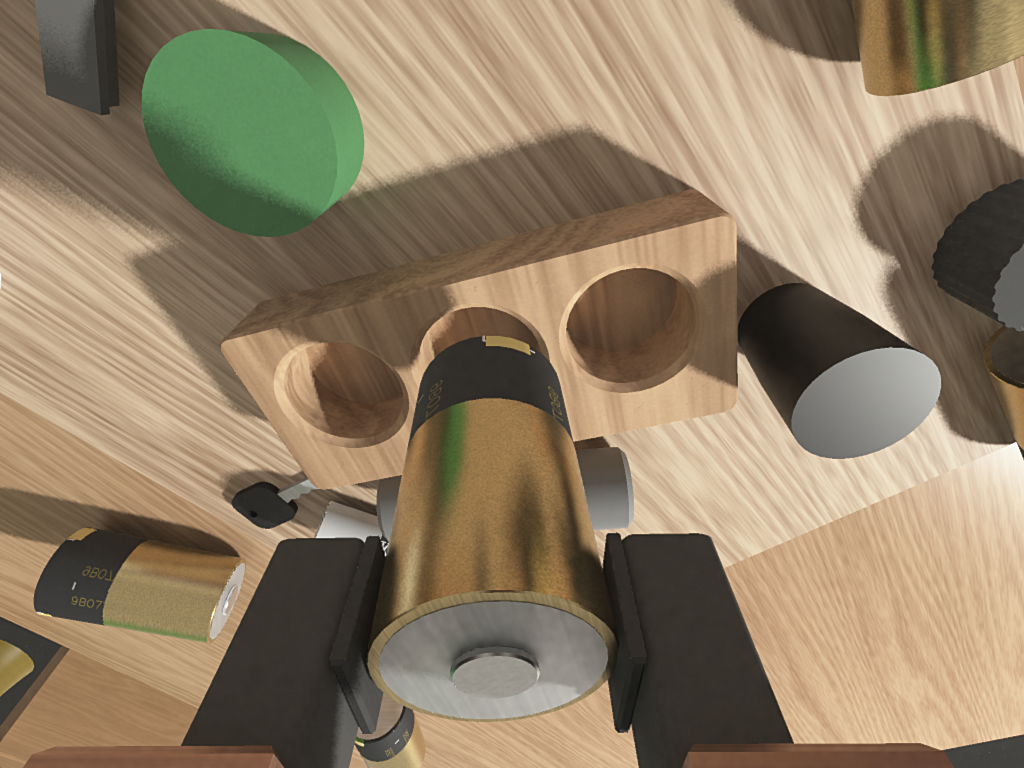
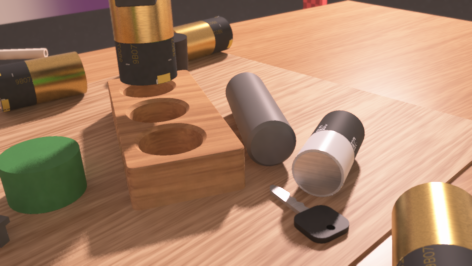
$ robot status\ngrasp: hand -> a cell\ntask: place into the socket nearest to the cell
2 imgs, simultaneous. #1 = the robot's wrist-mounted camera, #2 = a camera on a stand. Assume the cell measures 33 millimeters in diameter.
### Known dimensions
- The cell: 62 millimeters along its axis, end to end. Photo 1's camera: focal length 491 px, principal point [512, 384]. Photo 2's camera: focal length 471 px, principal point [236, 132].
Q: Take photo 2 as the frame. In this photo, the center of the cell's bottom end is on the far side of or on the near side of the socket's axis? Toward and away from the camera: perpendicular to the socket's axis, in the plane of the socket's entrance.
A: Far side
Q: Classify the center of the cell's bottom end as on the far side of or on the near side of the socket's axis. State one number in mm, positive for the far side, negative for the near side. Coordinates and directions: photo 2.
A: +4.1
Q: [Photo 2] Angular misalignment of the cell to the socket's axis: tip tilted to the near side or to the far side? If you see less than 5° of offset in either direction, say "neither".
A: neither
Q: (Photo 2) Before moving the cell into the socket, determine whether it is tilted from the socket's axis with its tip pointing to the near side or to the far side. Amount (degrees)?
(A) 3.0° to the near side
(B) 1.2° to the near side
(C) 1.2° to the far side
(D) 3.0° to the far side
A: A
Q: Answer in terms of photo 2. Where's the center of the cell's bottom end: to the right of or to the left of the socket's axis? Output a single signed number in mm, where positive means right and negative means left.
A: -2.9
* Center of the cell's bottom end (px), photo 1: [490, 397]
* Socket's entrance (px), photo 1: [480, 366]
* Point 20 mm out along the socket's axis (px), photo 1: [475, 412]
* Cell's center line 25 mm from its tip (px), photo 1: [491, 472]
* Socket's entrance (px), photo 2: [157, 109]
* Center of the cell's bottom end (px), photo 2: [149, 77]
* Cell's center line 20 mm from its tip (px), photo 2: [145, 43]
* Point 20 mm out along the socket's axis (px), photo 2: [154, 77]
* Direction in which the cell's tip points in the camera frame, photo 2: [0.04, 0.92, 0.39]
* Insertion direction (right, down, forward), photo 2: [0.04, 0.90, 0.44]
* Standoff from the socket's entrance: 18.8 mm
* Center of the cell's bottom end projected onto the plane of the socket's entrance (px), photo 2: [152, 107]
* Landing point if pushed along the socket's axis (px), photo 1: [493, 356]
